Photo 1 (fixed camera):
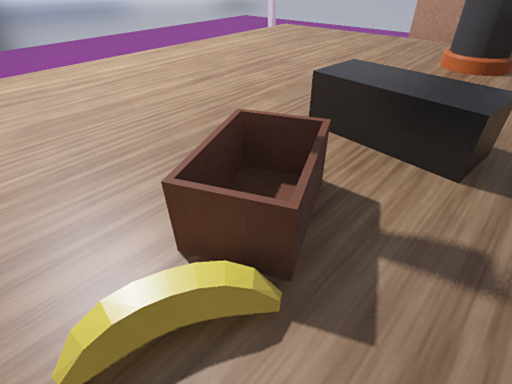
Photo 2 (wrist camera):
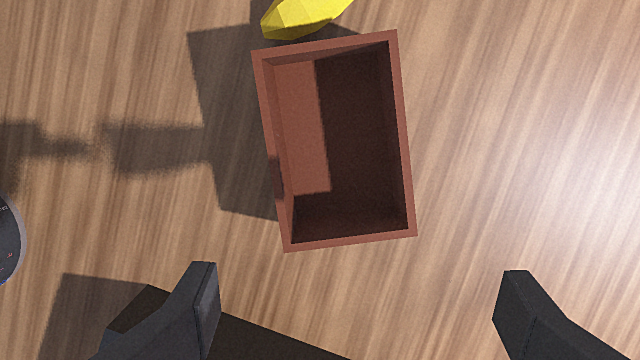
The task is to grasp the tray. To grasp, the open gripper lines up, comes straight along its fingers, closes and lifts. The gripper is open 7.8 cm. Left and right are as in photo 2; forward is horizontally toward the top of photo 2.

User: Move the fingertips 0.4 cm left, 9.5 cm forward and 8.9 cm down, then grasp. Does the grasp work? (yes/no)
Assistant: no

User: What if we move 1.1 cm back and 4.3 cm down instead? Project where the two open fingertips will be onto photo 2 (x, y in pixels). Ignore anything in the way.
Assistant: (248, 266) and (451, 271)
